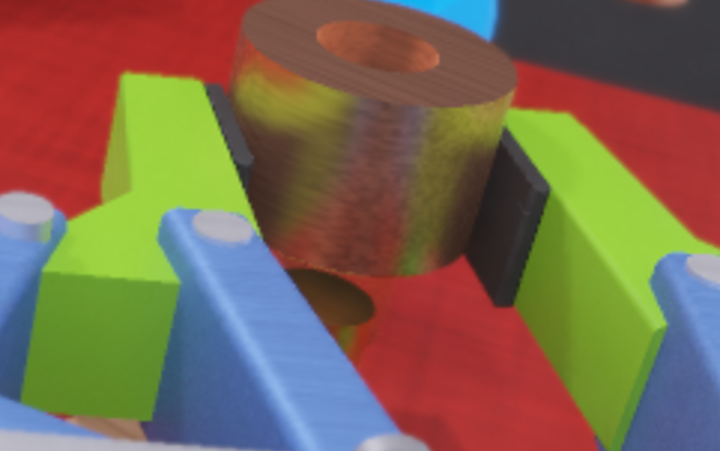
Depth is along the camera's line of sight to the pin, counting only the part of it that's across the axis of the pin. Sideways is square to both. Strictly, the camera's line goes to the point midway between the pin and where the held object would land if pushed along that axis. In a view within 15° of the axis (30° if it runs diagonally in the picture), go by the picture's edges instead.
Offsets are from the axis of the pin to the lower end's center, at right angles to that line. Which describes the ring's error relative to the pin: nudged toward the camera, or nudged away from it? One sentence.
It's nudged away from the camera.

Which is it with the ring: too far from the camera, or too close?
Too far from the camera, 2.0 mm.

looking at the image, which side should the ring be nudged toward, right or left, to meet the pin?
right

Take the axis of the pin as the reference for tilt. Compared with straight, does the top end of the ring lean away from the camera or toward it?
toward

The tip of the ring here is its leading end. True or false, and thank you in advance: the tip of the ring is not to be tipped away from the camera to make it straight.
True

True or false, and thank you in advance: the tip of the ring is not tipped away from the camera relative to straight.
False
